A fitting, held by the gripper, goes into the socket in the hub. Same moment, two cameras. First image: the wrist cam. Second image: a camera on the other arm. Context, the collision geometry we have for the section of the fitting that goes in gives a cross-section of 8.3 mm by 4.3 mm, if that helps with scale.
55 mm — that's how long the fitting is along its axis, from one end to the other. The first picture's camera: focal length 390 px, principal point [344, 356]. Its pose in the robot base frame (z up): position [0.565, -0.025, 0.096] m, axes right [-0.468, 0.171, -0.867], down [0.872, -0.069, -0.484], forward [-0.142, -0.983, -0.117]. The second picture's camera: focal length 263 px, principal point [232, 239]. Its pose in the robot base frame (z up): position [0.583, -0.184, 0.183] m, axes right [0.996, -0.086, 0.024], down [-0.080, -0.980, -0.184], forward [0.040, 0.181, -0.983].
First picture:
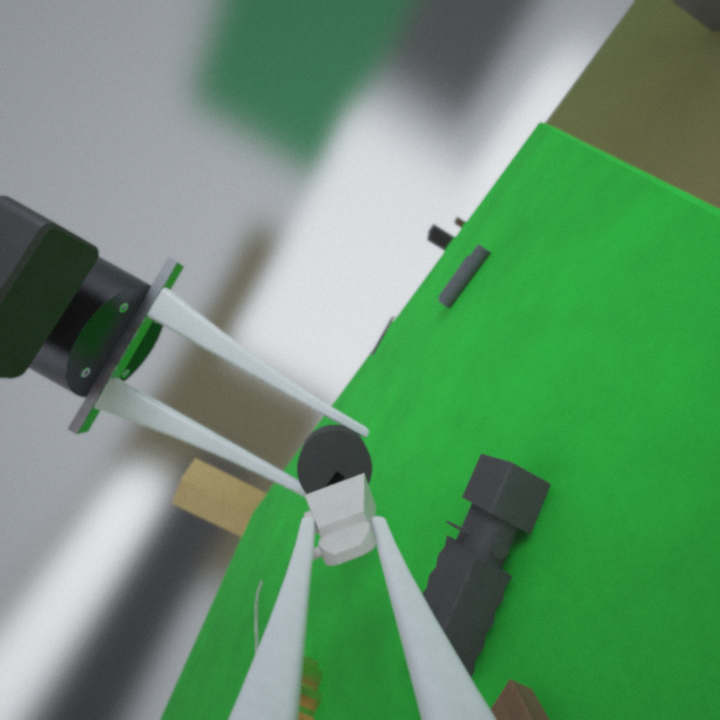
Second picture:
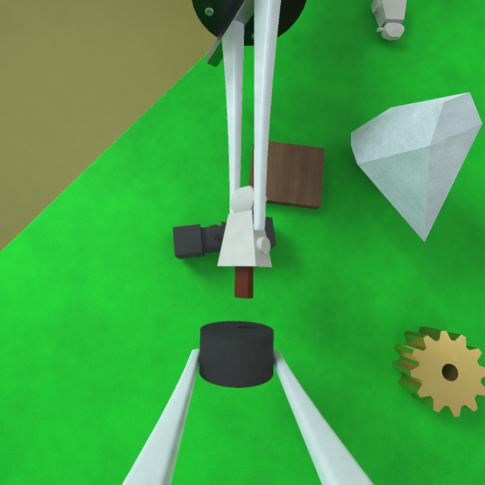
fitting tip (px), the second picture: [243, 297]
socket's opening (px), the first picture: [335, 482]
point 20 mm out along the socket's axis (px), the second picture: [248, 285]
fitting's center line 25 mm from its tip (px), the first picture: [342, 511]
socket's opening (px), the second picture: [247, 327]
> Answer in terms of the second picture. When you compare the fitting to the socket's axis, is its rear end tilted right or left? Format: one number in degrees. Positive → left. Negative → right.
0
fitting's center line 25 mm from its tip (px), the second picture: [244, 246]
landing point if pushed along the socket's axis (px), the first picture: [338, 478]
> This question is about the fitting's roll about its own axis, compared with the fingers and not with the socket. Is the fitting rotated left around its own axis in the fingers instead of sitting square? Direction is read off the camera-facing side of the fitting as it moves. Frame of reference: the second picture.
no
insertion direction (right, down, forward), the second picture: [-0.02, 1.00, -0.09]
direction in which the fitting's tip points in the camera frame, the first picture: [-0.07, 0.01, 1.00]
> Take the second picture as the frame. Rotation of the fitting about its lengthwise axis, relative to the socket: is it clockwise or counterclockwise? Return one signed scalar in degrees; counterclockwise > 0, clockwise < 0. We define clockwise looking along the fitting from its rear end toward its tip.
-35
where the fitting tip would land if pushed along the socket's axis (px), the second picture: [243, 327]
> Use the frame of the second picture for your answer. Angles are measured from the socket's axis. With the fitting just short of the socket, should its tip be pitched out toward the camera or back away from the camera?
Back away from the camera
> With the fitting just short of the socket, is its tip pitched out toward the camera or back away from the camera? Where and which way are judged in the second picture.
Out toward the camera
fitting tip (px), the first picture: [338, 487]
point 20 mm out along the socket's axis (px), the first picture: [335, 496]
